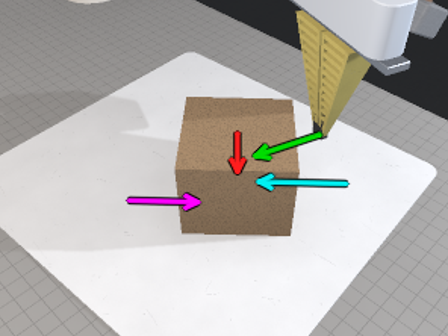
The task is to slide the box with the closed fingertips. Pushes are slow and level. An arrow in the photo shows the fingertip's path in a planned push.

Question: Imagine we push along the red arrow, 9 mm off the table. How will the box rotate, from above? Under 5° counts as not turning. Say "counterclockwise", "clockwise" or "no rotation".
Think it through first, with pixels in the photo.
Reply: The push goes from (237, 133) to (237, 171).
In the photo, it goes mostly down.
The center of mass is at (237, 165). Projected to the push's height, it's at (237, 188).
The push's line passes through the center of mass.
Pushing down, through the center of mass, slides it with almost no turn.
Answer: no rotation
